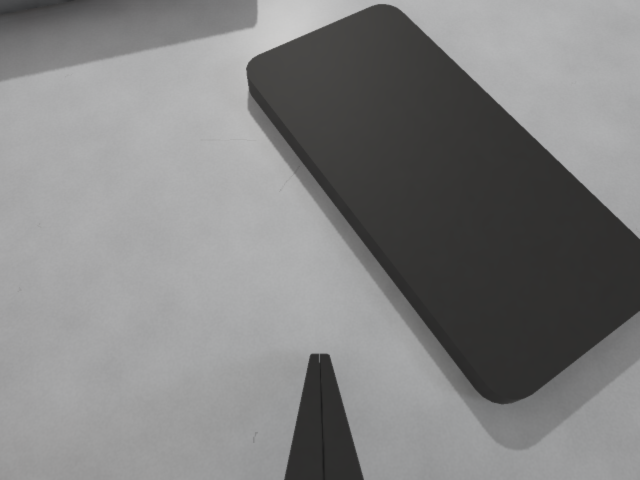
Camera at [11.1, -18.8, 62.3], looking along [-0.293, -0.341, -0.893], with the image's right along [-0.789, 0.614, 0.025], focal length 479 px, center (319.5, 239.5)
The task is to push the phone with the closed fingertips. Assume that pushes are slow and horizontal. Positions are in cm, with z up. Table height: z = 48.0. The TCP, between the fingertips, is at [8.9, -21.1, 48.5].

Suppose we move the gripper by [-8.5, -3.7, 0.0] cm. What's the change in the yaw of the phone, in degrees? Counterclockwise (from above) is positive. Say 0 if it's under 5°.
0
